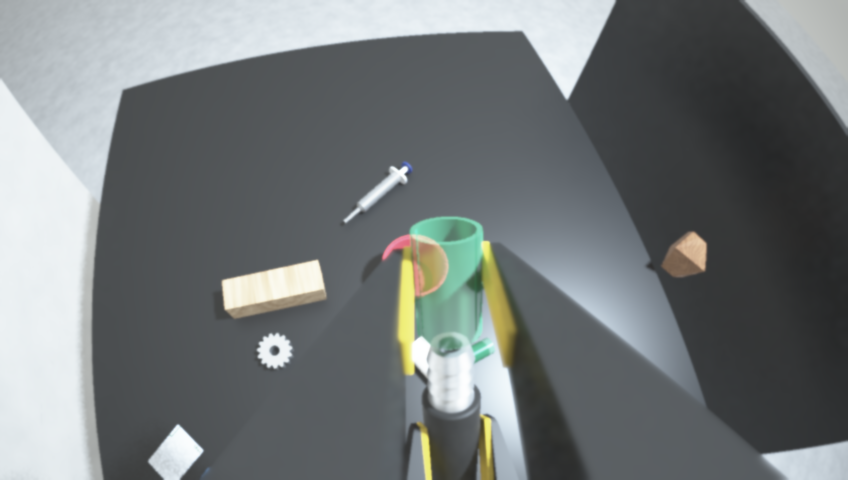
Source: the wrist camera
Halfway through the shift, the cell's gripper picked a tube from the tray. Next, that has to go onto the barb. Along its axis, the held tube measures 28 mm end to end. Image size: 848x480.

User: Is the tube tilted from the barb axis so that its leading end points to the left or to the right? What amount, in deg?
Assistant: 0.0 deg
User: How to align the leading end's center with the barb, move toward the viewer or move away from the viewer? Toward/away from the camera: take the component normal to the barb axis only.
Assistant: Away
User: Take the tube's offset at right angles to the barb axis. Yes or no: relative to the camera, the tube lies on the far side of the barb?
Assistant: No
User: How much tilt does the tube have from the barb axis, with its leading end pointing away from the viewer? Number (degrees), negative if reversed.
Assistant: -3.7
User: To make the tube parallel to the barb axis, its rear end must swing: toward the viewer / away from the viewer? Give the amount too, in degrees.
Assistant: 3.7 deg toward
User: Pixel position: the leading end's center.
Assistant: (449, 330)
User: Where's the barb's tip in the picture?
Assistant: (449, 344)
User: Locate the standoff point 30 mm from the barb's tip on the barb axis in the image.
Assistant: (446, 248)
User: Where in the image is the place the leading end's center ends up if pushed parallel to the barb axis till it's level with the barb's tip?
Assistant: (450, 348)
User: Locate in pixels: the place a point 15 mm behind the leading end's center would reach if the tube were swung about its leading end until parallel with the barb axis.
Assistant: (448, 282)
